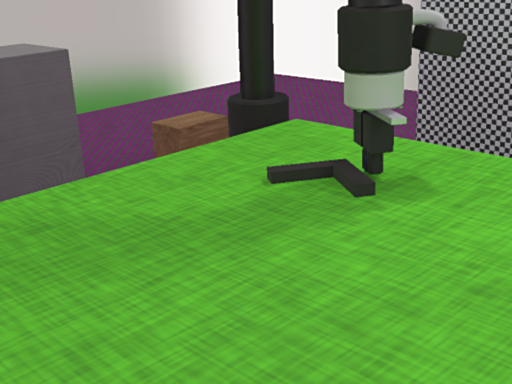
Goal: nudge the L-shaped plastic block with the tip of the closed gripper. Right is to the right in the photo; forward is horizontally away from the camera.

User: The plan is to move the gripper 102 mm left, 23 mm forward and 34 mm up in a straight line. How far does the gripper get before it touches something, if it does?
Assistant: About 13 mm
